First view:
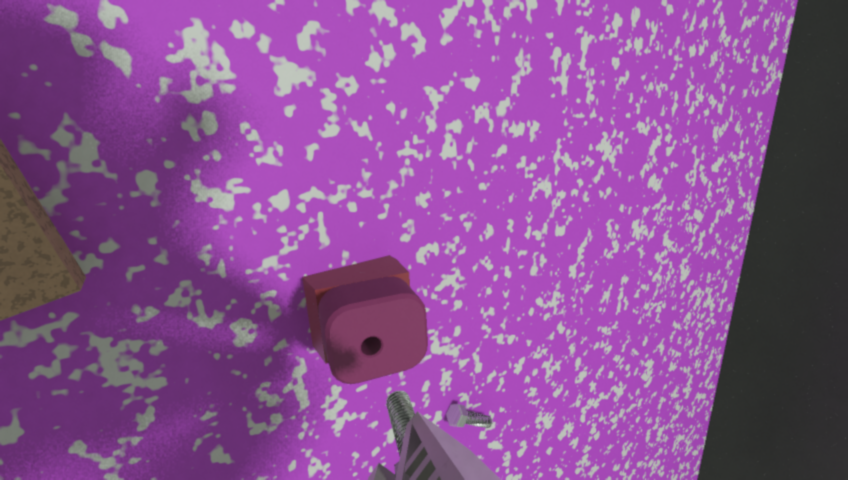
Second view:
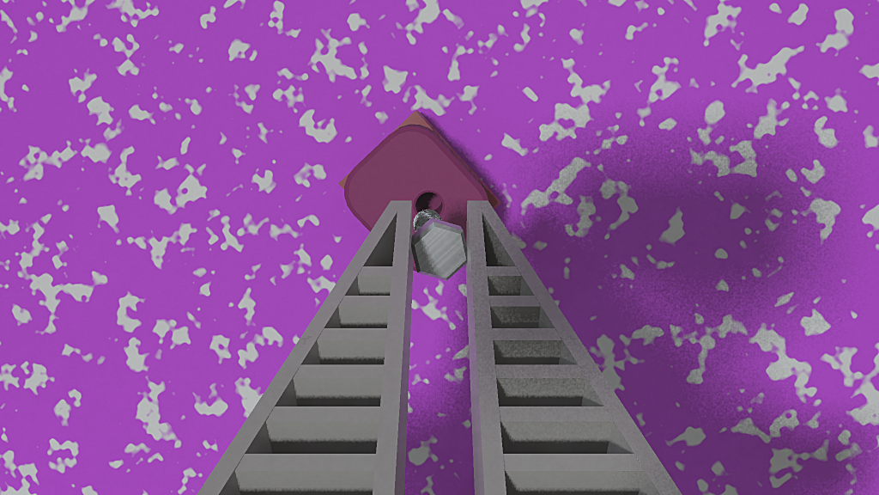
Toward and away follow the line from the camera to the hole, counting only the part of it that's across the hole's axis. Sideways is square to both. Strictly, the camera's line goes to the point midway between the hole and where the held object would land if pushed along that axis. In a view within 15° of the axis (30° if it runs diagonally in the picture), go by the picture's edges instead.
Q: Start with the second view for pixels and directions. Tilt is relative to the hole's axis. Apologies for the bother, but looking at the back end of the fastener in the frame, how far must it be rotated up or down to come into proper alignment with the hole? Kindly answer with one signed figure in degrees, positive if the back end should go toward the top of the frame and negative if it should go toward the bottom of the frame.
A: +3°

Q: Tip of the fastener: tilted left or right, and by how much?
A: Left by 6°

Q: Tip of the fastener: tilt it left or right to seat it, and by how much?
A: Right by 6°
